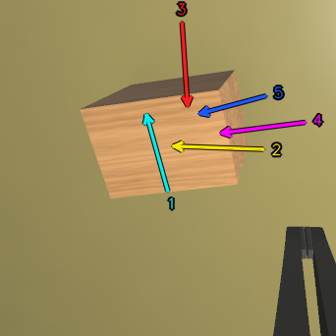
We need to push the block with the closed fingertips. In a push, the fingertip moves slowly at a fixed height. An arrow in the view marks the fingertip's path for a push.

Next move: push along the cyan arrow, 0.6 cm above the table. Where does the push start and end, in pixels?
From (167, 190) to (146, 115)

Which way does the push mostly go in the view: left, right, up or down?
up

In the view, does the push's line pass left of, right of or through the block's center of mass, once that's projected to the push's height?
Left of it

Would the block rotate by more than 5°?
Yes.
